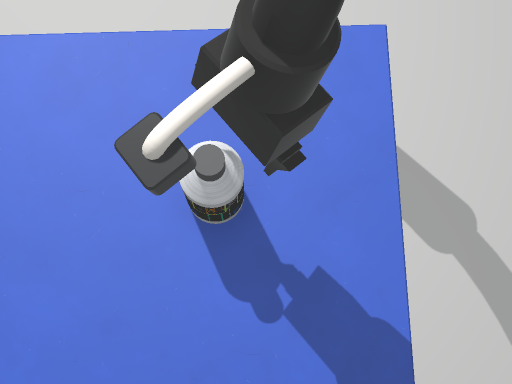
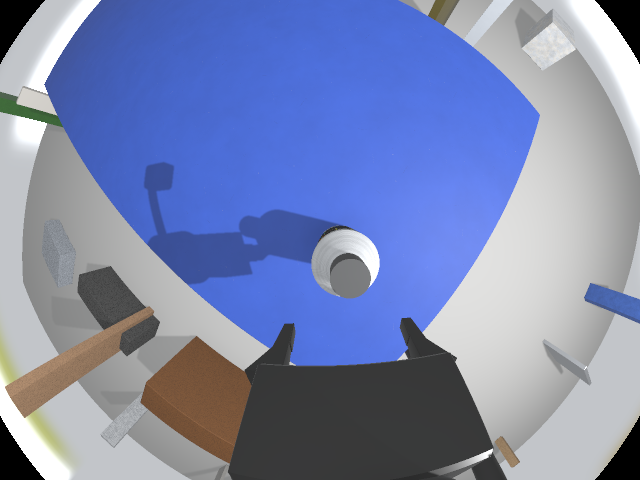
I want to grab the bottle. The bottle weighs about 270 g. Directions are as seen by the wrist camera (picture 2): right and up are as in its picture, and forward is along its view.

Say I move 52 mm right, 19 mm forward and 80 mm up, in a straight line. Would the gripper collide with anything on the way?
Yes.
